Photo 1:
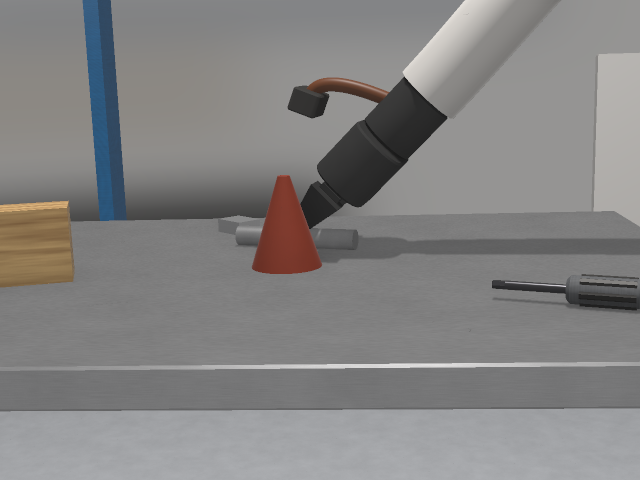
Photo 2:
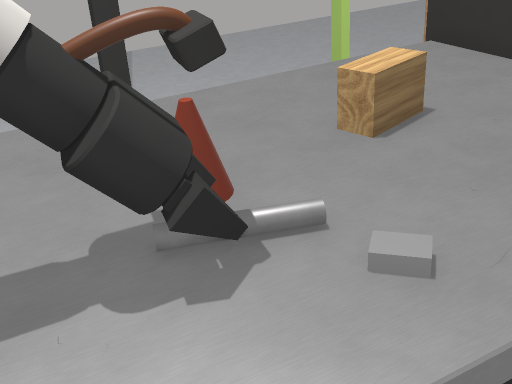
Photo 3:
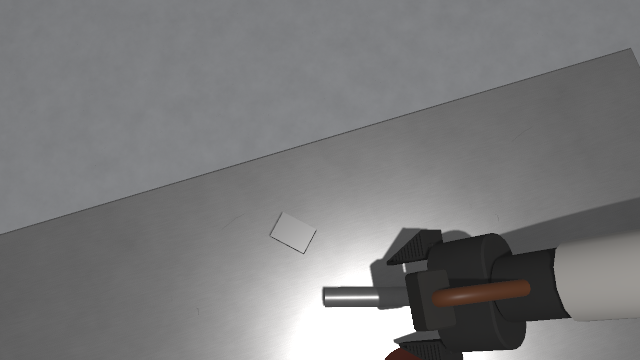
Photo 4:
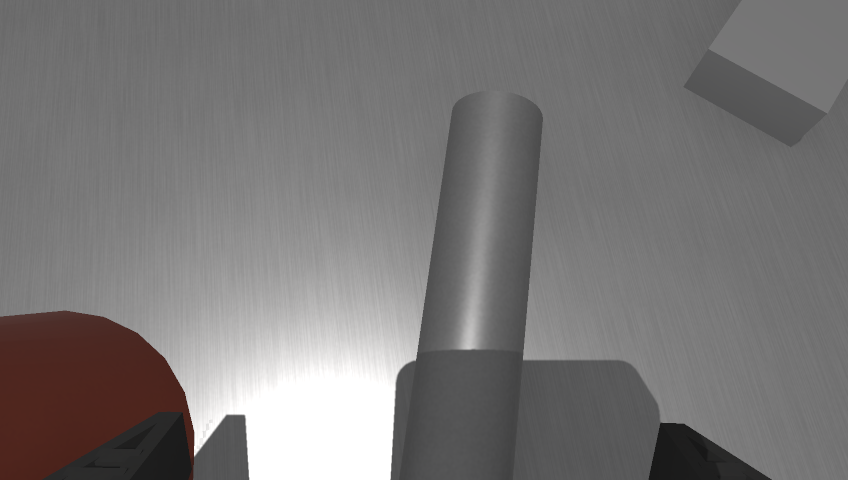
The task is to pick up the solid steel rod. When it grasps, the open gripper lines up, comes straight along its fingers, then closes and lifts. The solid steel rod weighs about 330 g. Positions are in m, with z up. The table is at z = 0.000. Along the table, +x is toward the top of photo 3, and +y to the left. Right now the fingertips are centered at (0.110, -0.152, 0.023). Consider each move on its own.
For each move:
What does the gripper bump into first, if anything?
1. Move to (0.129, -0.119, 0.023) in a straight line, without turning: Nothing
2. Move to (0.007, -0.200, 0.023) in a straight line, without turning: The cone
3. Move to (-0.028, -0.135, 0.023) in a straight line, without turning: The cone
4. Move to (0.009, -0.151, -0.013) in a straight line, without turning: The cone
